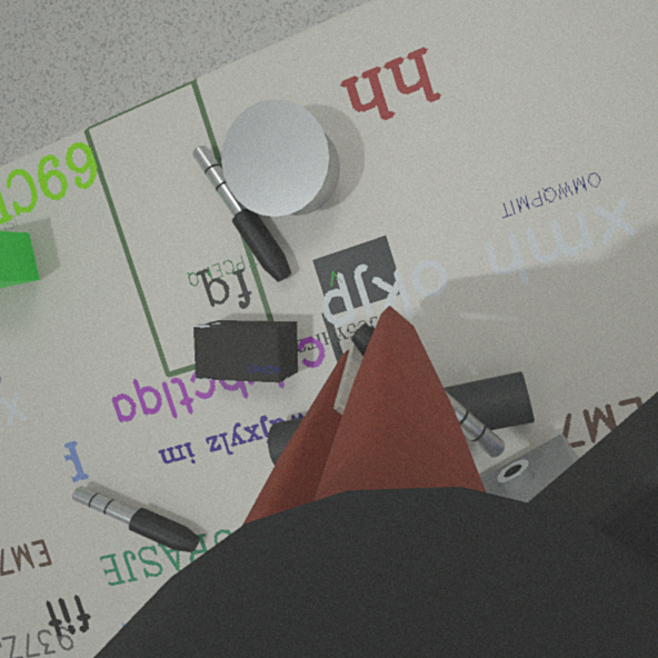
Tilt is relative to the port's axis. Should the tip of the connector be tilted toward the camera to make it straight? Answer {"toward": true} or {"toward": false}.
{"toward": true}
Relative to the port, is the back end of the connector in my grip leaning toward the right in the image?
No
